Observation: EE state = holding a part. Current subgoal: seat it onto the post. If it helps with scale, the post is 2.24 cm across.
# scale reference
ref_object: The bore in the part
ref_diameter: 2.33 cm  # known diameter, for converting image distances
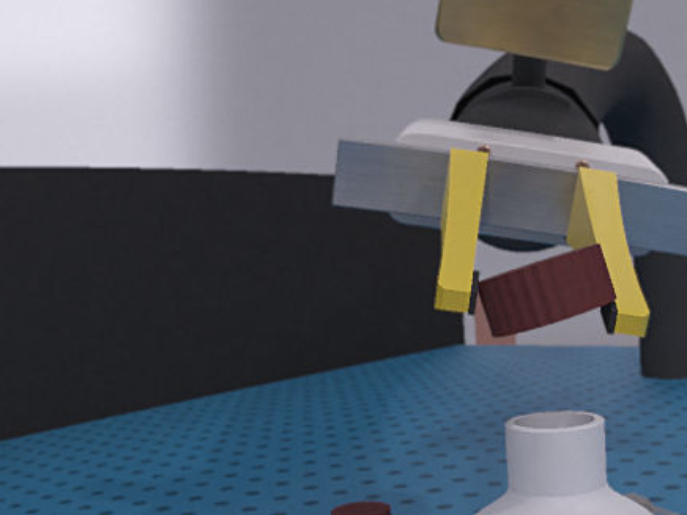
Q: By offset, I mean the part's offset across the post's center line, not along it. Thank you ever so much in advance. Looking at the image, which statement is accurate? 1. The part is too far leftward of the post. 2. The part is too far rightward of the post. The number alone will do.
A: 2
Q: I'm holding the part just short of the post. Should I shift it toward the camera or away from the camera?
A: I should shift it away from the camera.
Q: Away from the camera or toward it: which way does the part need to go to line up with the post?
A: away
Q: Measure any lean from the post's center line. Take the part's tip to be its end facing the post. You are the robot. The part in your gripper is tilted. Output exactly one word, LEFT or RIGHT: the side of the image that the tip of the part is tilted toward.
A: RIGHT
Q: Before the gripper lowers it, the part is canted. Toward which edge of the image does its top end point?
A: Left
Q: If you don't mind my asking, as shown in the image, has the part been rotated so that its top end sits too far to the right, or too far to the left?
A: Its top end sits 15° too far to the left.
